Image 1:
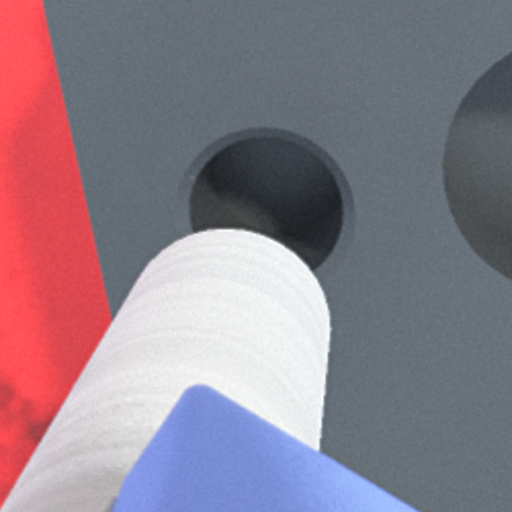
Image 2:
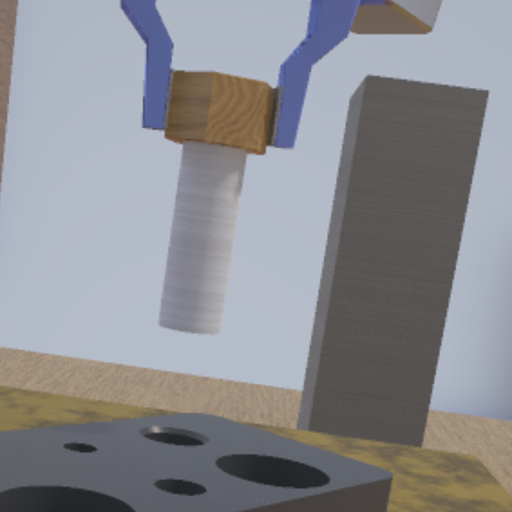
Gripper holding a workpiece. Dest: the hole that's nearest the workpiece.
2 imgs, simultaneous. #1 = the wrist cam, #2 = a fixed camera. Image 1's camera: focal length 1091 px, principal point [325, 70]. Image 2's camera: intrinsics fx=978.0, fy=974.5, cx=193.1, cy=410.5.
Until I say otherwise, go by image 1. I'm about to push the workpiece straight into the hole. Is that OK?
Yes. It's lined up and straight, so push it straight in.
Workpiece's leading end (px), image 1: [228, 327]
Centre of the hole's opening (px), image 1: [264, 215]
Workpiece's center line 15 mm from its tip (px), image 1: [210, 382]
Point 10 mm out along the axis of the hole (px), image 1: [258, 236]
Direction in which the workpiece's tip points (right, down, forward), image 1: [0.04, -0.17, 0.99]
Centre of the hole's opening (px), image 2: [174, 436]
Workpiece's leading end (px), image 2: [188, 328]
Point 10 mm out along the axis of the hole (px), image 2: [177, 412]
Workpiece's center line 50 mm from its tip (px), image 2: [207, 200]
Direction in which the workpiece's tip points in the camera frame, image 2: [-0.14, 0.97, 0.20]
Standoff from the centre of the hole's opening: 43.9 mm
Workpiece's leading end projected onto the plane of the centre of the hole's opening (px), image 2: [174, 436]
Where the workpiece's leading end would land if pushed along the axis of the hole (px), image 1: [264, 216]
